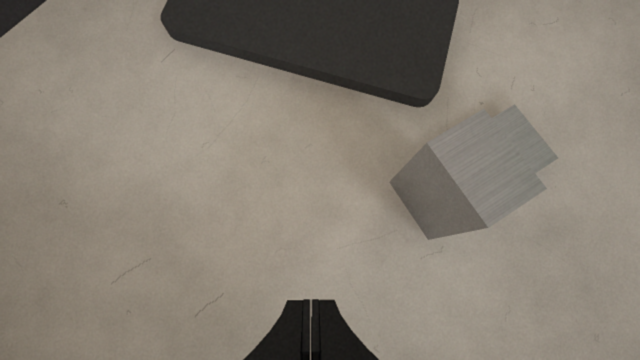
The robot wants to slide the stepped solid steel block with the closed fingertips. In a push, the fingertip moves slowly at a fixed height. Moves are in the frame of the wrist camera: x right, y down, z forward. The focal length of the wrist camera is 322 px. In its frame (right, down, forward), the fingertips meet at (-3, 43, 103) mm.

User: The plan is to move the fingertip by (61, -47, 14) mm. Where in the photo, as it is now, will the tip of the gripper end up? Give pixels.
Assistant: (480, 167)

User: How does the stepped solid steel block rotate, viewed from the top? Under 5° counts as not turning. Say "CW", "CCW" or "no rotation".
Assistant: no rotation

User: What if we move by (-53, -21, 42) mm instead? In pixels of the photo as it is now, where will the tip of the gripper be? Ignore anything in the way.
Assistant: (196, 228)
